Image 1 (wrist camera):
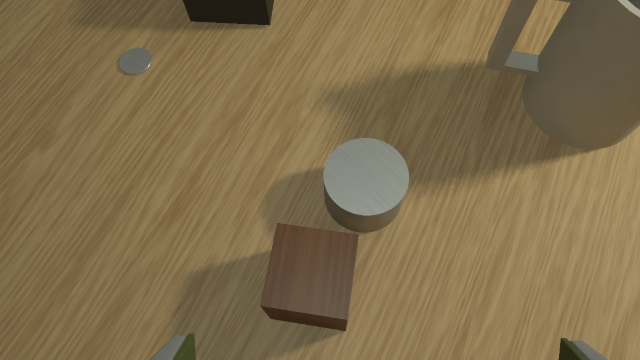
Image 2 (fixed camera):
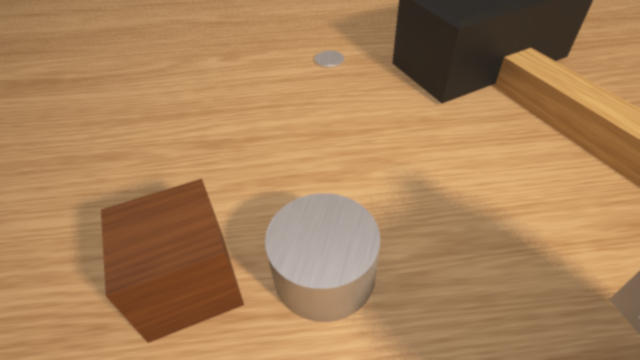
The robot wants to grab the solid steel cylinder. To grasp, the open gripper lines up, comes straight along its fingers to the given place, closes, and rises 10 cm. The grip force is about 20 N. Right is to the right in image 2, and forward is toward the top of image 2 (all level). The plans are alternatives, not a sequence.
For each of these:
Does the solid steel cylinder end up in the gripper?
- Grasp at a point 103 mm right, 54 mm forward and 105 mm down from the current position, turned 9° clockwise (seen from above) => No.
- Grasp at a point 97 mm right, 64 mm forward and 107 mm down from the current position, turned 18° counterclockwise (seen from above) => No.
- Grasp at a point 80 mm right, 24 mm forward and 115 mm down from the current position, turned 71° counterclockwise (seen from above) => No.
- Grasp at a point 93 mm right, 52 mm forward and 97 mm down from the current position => No.
